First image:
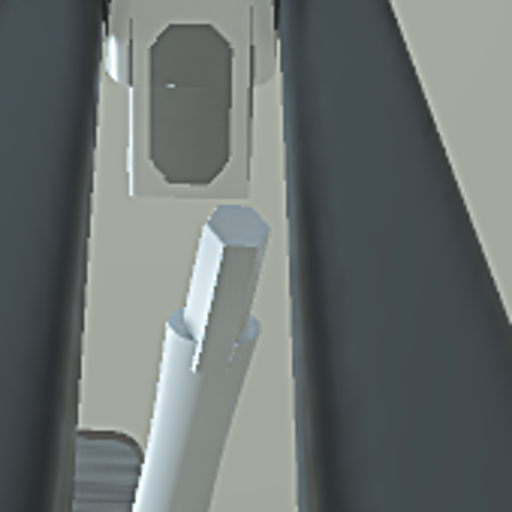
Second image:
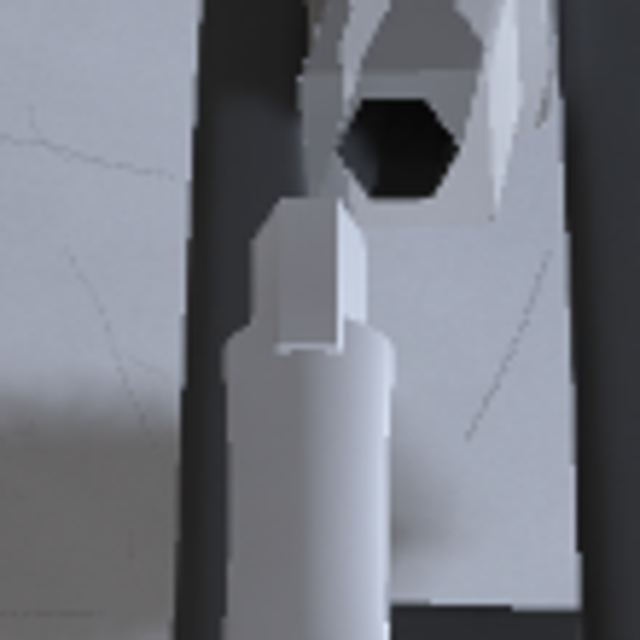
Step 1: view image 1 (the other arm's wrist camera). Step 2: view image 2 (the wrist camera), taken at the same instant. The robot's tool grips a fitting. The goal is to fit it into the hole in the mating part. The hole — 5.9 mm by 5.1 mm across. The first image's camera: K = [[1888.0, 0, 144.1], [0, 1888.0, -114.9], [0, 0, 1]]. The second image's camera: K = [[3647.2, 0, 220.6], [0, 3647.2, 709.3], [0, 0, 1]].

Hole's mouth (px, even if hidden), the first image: (189, 160)
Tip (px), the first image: (237, 225)
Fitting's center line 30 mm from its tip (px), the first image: (177, 481)
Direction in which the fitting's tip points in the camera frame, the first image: [0.14, -0.81, -0.57]
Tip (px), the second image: (309, 237)
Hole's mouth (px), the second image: (397, 150)
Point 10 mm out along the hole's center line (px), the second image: (368, 253)
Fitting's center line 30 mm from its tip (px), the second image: (306, 601)
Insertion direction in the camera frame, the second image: [0.16, -0.58, 0.80]
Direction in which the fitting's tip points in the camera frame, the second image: [0.02, -0.58, 0.82]
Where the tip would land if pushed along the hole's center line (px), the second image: (323, 192)
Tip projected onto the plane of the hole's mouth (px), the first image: (239, 181)

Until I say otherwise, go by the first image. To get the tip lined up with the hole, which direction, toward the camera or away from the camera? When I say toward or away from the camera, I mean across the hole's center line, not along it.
Away

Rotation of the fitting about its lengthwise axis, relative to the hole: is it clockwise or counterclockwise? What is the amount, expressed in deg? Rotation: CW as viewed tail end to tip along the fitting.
Clockwise, 5°

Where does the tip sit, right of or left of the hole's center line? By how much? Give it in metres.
Right, 0.004 m

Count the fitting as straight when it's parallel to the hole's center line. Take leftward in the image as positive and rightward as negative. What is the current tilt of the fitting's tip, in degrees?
-8°

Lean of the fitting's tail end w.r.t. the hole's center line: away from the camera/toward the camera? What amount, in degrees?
0°
